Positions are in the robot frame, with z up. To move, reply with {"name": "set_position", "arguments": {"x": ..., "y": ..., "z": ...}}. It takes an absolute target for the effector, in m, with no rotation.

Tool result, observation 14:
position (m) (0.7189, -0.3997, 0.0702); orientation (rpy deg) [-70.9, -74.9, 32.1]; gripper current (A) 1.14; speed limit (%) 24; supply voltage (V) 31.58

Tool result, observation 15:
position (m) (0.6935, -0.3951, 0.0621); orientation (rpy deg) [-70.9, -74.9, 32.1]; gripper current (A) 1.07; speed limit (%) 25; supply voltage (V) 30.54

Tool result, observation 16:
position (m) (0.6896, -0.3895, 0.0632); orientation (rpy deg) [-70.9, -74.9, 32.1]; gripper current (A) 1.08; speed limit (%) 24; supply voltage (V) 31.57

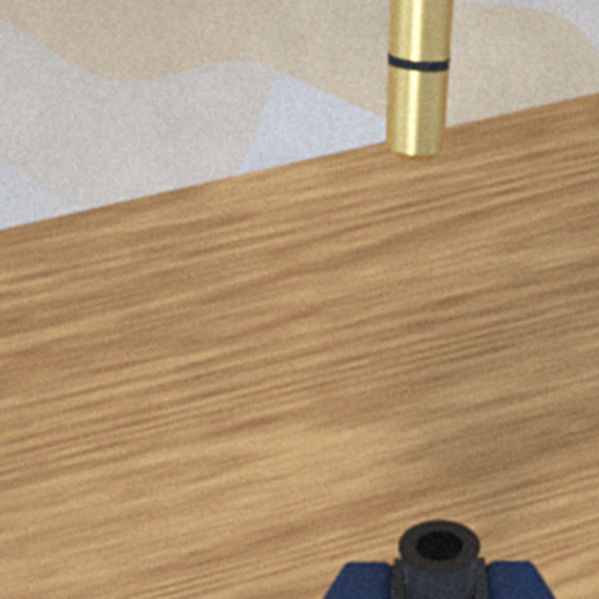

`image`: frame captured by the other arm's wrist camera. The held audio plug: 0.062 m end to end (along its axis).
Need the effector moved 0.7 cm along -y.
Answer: {"name": "set_position", "arguments": {"x": 0.6896, "y": -0.3965, "z": 0.0632}}

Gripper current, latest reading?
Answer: 1.08 A

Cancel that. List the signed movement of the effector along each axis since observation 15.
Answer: (-0.0039, 0.0056, 0.0011)
